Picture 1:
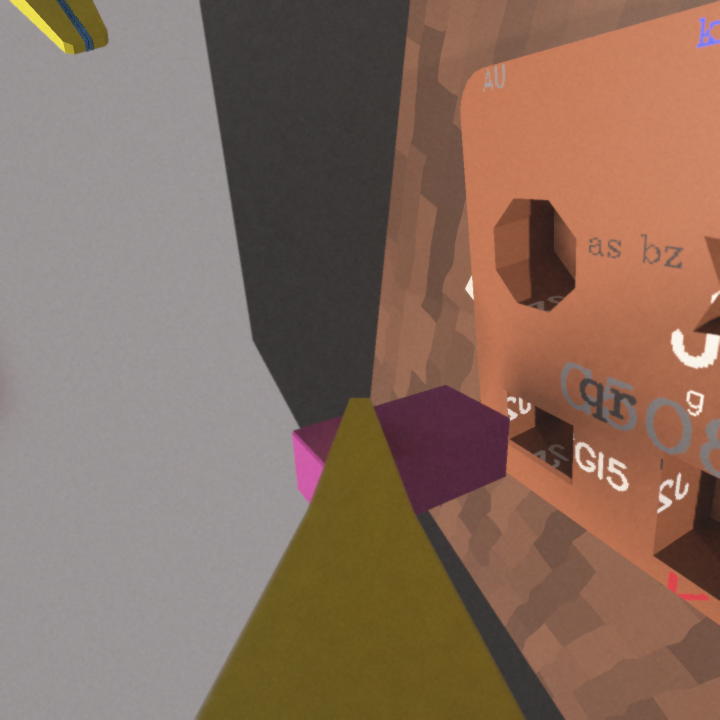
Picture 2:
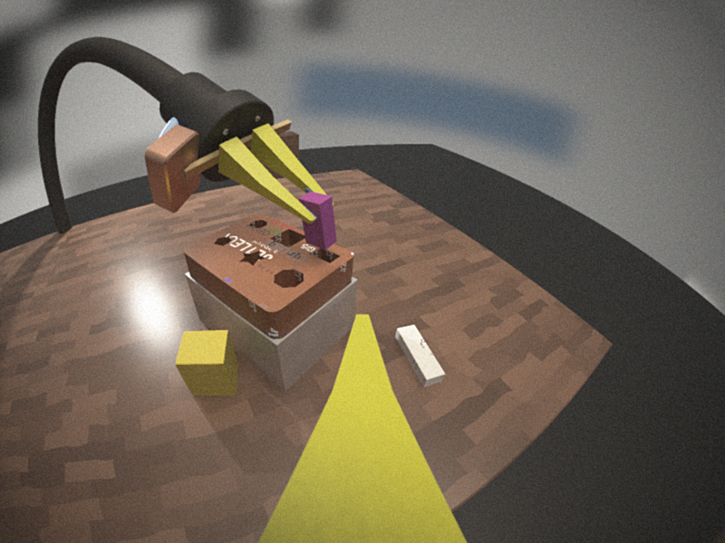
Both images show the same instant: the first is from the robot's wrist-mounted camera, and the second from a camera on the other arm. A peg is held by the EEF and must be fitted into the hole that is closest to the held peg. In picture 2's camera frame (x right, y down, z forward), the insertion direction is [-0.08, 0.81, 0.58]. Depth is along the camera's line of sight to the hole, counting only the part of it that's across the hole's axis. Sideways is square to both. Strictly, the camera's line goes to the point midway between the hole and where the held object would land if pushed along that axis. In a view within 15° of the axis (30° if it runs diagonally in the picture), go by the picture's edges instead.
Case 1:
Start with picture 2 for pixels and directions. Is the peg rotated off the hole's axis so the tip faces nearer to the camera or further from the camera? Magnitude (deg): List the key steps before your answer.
If it were straight, the peg would be seen about 60° from end-on
It's seen about 56° from end-on
Its back end leans 60 - 56 = 4° nearer to the camera, so its tip points further from the camera
Answer: Further, 4°
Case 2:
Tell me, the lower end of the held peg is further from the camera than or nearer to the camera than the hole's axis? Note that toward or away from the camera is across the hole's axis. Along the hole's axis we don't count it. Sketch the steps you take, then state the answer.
Picture 2: tip at (321, 242), hole at (325, 254)
Picture 1: tip at (475, 427), hole at (535, 434)
Let g be the gap along the axis, d the offset away from picture 2's camera, and s the offset to the right in picture 2
s ≈ -3.7 mm
In picture 2 it looks 9.8 mm out along the axis: 0.84 g + 0.54 d = 9.8
In picture 1 it looks -7.3 mm across the axis (down is positive): 1.0 d - 0.07 s = -7.3
Solving: g = 16.5 mm, d = -7.6 mm
Answer: Nearer
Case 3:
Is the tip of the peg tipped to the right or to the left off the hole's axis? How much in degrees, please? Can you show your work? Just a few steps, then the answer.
Tip at (321, 242)
30 mm back along its center line: (316, 210)
If it were straight, that would be at (321, 209)
The difference has a component of 5.0 px to the left
At about 1.28 px/mm, that's 5.0 / 1.28 = 3.9 mm
Its back end leans asin(3.9 / 30) = 7° that way, so its tip points to the right
Answer: Right, 7°
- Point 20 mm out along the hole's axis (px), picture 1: (471, 465)
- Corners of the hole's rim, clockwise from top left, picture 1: (503, 392), (570, 427), (569, 480), (506, 440)
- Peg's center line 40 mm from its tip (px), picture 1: (324, 482)
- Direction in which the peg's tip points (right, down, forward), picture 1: [0.87, -0.21, 0.45]
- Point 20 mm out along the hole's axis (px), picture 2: (325, 234)
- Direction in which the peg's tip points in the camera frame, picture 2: [0.04, 0.77, 0.64]
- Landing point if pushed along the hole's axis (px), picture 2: (321, 258)
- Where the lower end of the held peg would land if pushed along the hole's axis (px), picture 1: (528, 403)
